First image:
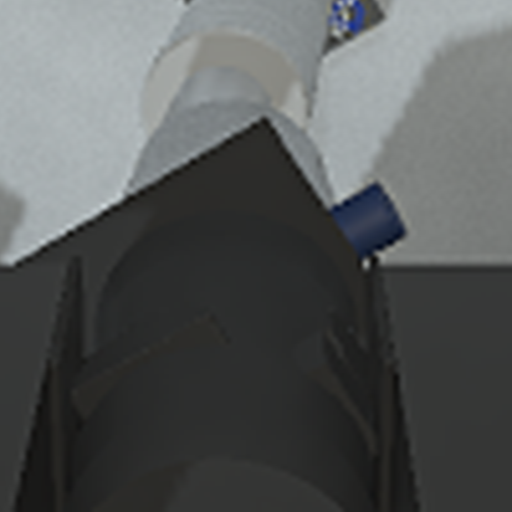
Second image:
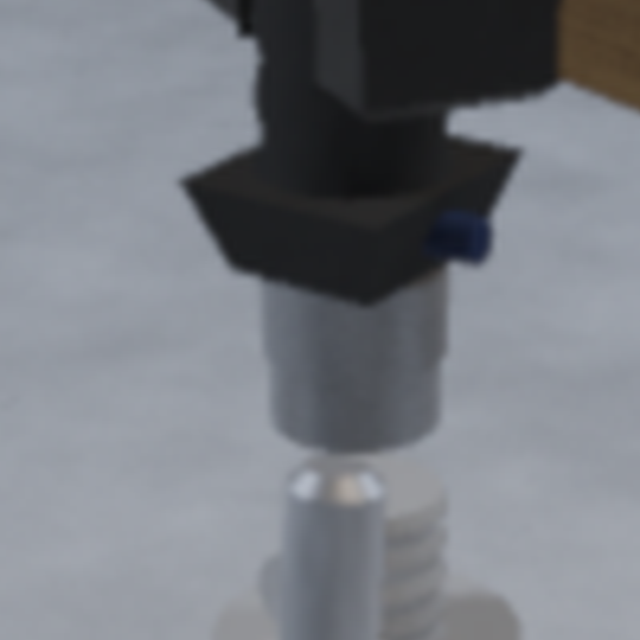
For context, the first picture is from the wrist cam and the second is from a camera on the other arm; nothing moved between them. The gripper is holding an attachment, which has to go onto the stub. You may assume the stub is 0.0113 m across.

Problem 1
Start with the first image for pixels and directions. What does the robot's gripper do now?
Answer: Tilt the attachment's tail end 6° left and 4° towards the camera, pivoting on its leading end. Move the attachment 3.2 mm left and 1.4 mm away from the camera. Then slide it straight on.
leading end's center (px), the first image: (230, 190)
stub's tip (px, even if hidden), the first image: (200, 172)
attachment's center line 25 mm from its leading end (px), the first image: (226, 310)
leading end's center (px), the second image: (355, 417)
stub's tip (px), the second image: (336, 466)
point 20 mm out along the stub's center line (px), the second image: (346, 289)
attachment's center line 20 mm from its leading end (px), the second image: (354, 242)
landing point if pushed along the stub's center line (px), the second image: (352, 477)
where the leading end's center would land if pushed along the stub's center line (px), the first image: (236, 170)
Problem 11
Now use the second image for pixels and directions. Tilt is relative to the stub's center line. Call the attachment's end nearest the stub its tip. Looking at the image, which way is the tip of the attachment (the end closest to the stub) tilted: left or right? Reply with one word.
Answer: right
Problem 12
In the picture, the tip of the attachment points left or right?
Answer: right
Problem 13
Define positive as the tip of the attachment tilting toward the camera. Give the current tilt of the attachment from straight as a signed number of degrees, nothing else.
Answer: -7
